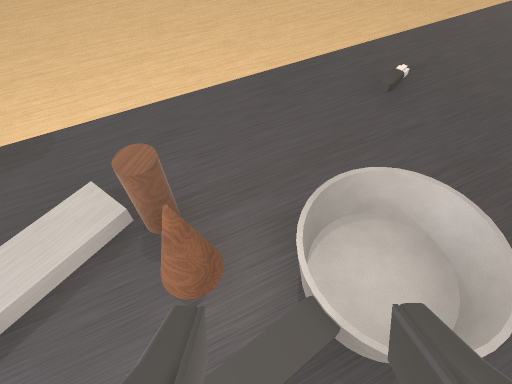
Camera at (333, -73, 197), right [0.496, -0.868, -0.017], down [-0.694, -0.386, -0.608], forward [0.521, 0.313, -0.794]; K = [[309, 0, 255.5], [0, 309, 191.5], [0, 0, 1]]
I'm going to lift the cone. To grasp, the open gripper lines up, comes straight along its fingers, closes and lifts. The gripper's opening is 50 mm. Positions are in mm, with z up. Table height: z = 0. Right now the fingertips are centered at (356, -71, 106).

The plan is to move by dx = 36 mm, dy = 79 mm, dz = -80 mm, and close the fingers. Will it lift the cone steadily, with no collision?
Yes.

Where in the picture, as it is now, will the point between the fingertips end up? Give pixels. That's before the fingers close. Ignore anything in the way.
(195, 242)

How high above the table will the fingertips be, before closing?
27 mm

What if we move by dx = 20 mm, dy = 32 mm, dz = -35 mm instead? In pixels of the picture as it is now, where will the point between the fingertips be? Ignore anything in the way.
(242, 269)

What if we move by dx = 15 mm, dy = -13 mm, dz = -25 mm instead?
(343, 330)

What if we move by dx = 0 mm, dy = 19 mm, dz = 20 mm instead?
(233, 271)

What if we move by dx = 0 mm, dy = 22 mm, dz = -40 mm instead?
(238, 327)

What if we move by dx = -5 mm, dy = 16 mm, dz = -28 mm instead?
(243, 341)

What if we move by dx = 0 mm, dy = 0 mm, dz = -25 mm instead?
(290, 351)

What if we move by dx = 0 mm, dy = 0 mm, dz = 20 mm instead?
(305, 311)
